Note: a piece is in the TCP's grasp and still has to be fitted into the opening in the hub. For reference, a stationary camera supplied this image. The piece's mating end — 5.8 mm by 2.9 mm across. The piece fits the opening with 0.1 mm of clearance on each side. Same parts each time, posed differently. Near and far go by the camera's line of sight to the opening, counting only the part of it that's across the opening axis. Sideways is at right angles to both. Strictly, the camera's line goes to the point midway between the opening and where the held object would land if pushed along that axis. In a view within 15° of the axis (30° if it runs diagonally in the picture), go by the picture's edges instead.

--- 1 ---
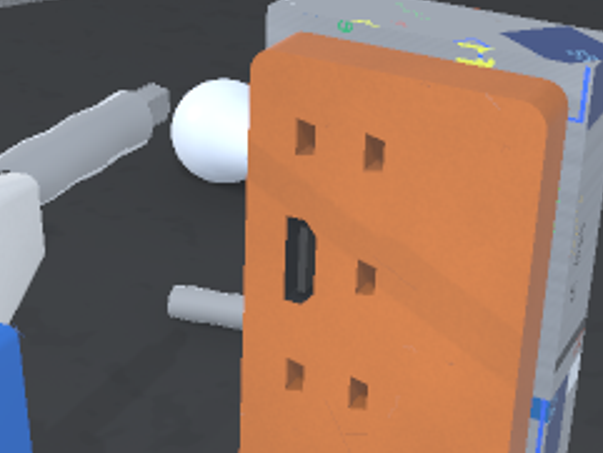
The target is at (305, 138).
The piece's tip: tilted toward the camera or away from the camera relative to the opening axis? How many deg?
away, 2°

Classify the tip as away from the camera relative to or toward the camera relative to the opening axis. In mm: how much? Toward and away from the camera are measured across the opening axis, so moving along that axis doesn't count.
away, 17.1 mm

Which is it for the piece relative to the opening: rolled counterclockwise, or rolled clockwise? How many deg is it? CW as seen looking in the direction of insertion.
clockwise, 2°

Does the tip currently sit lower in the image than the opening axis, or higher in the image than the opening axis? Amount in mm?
higher, 16.4 mm
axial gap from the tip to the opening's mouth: 2.6 mm

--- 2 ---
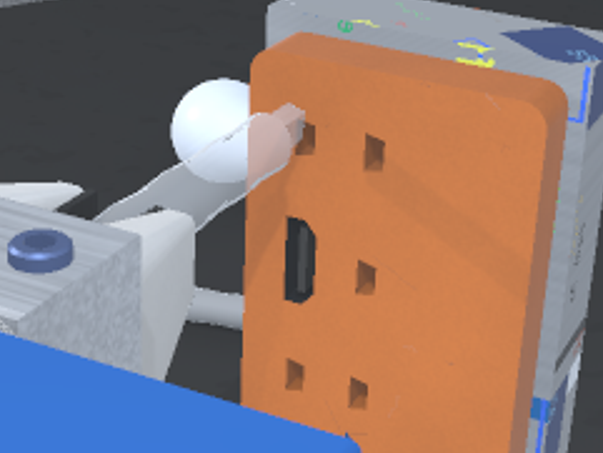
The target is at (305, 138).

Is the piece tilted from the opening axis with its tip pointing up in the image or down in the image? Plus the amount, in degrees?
0°

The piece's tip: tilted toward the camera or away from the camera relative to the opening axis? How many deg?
0°

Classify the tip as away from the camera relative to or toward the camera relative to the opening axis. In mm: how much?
toward, 2.6 mm

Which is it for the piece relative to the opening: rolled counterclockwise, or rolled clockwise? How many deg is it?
clockwise, 6°

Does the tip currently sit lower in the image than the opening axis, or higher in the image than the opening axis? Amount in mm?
higher, 2.8 mm
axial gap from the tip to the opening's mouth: 3.7 mm

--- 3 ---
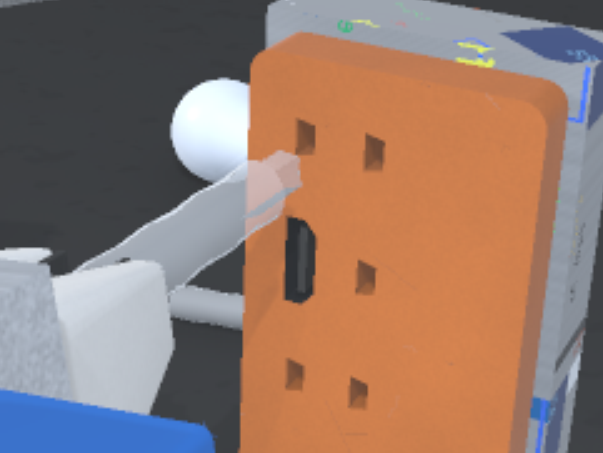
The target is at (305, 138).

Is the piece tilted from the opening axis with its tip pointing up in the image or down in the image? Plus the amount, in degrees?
down, 2°

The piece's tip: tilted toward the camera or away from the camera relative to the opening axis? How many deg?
toward, 1°

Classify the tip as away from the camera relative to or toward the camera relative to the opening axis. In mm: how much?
toward, 2.8 mm

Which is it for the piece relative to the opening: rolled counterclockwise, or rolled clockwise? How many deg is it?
counterclockwise, 9°

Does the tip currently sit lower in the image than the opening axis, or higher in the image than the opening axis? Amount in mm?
lower, 2.4 mm
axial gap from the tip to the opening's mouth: 12.0 mm

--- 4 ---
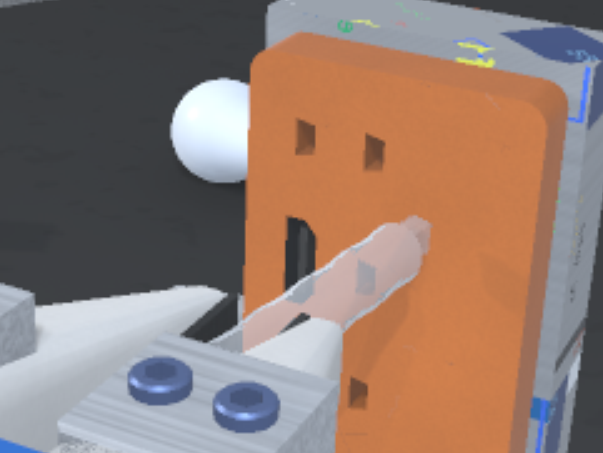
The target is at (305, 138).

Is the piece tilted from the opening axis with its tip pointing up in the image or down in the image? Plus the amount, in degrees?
down, 5°

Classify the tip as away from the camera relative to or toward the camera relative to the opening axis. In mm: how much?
toward, 6.5 mm

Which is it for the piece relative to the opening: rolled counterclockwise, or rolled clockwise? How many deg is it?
0°

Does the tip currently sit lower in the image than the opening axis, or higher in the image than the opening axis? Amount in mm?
lower, 21.8 mm
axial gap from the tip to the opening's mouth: 3.1 mm

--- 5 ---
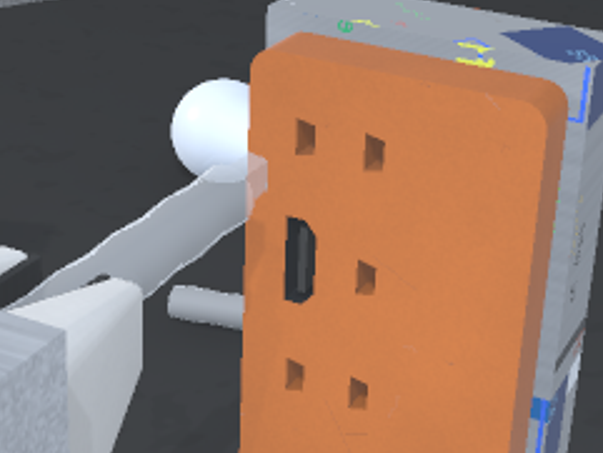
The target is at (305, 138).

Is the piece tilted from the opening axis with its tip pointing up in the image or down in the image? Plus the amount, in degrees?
0°

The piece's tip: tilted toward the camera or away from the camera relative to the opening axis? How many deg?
0°

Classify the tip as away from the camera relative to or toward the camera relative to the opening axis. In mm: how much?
0.0 mm

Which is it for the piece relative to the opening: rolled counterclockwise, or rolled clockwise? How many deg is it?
0°

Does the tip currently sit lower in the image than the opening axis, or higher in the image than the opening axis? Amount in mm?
0.0 mm
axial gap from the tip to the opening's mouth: 14.8 mm

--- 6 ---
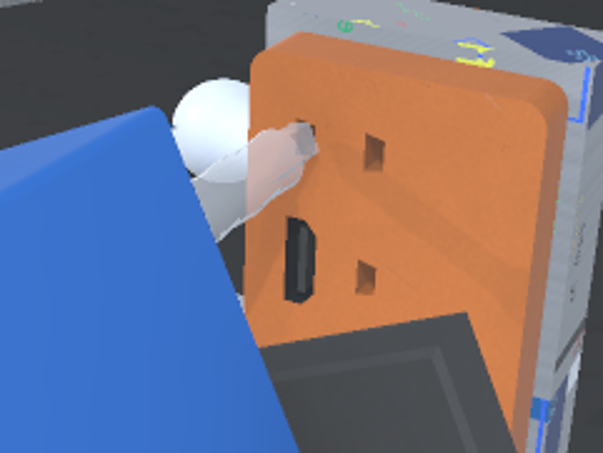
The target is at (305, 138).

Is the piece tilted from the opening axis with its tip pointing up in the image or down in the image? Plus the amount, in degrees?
0°

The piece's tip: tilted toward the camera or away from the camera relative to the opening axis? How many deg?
0°

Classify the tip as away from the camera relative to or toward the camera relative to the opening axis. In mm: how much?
toward, 1.2 mm

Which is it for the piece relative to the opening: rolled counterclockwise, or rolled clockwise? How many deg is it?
counterclockwise, 25°
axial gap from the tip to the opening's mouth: 1.6 mm

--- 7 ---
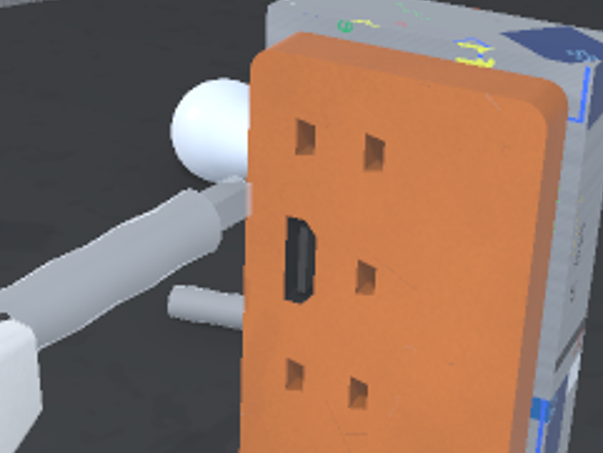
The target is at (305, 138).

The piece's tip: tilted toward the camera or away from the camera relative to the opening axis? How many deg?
toward, 11°

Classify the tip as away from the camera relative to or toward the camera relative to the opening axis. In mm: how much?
toward, 1.4 mm

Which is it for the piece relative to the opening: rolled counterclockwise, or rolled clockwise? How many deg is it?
0°

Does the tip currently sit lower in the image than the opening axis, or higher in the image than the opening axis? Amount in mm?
lower, 1.3 mm
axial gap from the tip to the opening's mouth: 22.9 mm

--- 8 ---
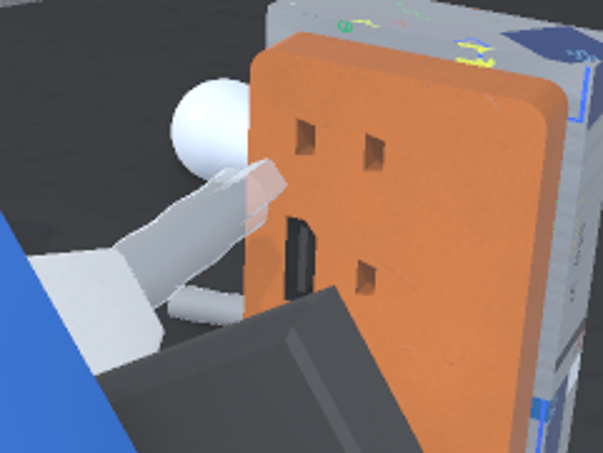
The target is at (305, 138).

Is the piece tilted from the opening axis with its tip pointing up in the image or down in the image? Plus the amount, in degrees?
0°

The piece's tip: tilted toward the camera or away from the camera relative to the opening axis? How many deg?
0°

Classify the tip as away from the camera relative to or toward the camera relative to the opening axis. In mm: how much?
toward, 3.5 mm

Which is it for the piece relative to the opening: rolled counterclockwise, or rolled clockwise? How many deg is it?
counterclockwise, 39°
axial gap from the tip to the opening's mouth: 17.7 mm
